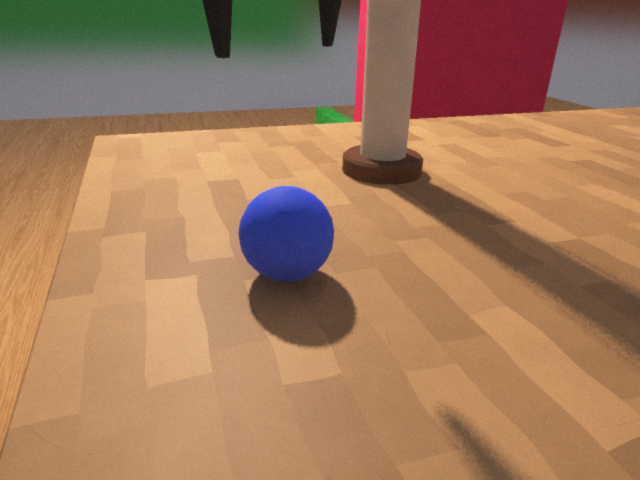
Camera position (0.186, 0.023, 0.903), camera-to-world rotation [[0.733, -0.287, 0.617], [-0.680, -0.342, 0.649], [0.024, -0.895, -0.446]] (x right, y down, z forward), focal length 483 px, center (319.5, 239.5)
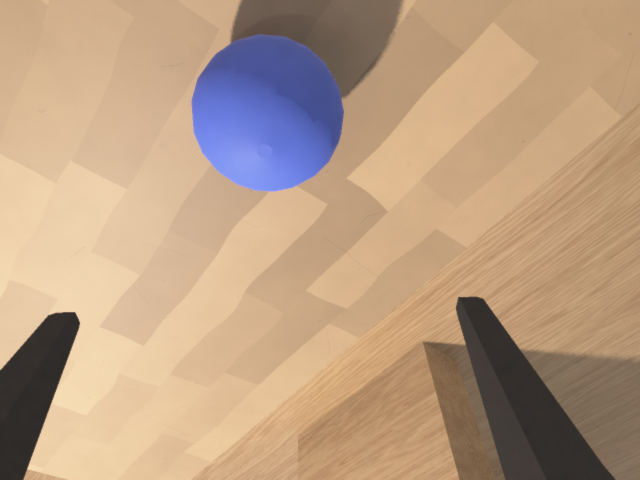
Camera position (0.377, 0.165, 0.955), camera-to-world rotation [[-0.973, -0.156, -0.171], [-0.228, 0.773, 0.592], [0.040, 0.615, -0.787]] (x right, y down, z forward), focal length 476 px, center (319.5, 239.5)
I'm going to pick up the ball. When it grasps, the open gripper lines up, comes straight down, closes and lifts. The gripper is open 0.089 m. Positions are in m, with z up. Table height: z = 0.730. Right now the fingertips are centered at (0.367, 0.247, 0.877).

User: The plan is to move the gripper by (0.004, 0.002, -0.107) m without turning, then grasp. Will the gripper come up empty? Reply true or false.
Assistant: false

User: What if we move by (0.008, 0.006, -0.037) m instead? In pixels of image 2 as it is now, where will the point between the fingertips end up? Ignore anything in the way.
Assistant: (245, 231)

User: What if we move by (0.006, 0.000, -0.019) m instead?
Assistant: (248, 255)
